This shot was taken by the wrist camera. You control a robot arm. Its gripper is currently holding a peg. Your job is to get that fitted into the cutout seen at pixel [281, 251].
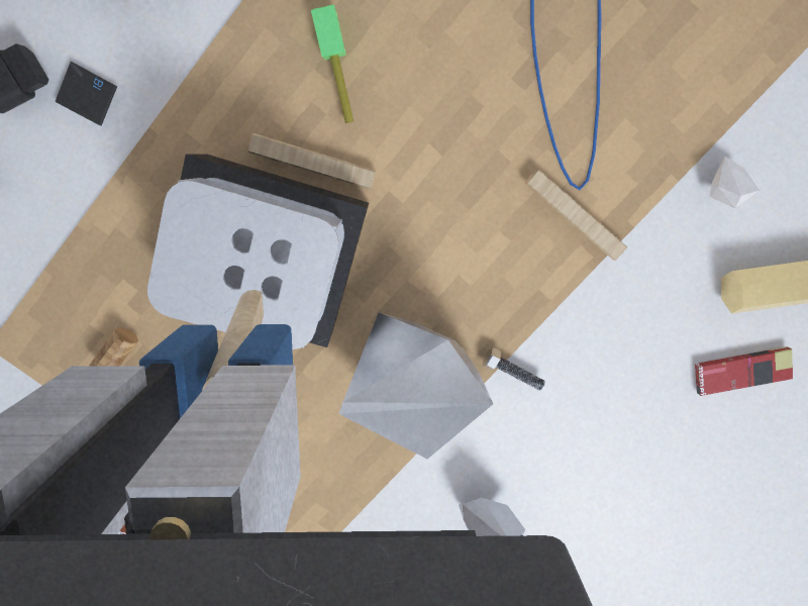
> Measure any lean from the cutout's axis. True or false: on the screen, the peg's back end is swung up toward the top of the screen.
False
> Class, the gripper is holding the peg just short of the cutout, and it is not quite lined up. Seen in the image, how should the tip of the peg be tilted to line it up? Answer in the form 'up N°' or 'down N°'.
down 4°
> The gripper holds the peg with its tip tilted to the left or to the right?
The tip is tilted to the left.
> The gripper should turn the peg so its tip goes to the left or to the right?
So the tip goes to the right.
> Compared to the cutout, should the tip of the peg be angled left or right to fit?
Right.
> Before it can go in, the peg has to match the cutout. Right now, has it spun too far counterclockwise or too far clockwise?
counterclockwise
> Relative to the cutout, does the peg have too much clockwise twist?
No.
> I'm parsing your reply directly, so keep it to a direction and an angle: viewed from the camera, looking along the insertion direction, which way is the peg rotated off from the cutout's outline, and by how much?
counterclockwise 17°
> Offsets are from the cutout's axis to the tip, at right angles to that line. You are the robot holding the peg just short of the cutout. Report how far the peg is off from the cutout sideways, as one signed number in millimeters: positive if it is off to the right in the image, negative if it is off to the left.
+1.2 mm
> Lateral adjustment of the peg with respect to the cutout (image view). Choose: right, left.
Left
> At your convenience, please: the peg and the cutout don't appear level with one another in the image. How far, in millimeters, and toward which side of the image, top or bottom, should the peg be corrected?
Toward the top, 9.2 mm
